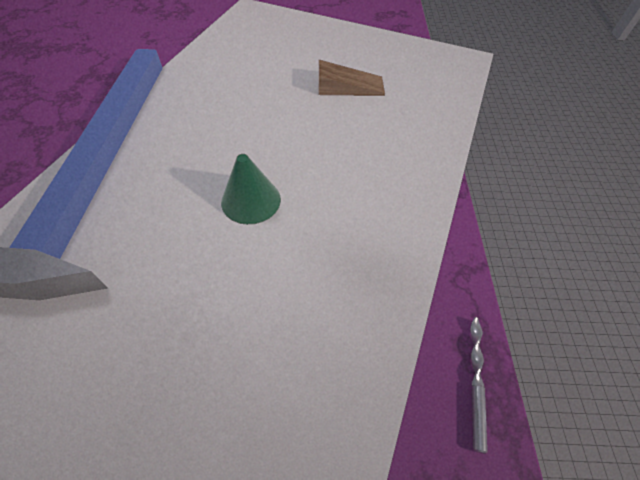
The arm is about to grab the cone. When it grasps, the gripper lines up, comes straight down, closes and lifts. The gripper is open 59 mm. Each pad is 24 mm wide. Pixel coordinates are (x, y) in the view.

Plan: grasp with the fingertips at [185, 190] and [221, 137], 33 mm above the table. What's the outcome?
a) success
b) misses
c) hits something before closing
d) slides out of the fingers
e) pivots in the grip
b
